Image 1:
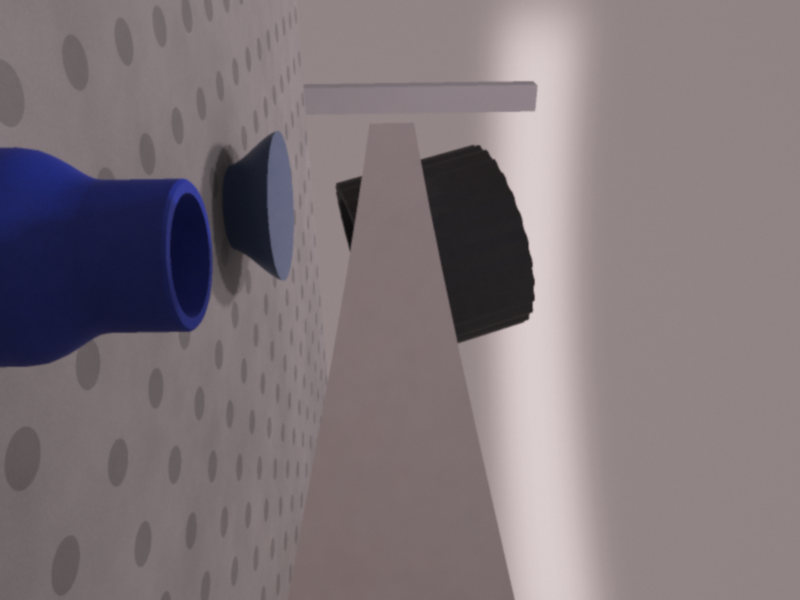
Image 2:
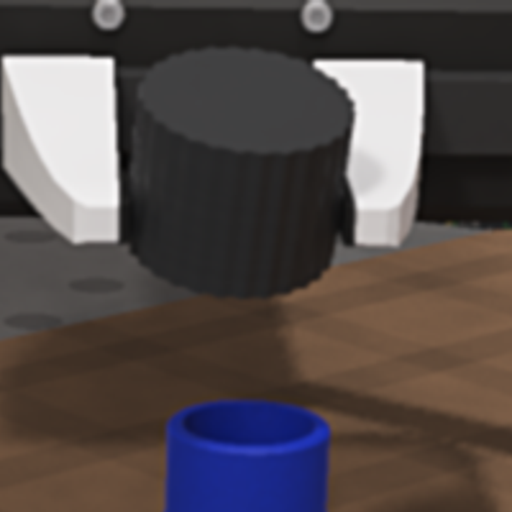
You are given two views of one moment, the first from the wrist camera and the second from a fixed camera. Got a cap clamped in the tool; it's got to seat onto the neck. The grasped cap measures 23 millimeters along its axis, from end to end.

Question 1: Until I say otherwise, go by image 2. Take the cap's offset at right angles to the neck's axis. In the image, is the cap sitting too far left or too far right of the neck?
Left
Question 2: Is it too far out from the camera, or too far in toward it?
Too far out from the camera, 1.3 mm.
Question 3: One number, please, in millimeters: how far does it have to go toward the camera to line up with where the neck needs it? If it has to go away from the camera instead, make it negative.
+1.3 mm
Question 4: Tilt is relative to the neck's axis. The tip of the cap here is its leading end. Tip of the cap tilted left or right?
Left
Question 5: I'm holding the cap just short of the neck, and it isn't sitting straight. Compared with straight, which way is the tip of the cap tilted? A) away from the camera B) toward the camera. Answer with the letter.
A
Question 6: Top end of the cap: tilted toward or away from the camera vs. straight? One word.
toward
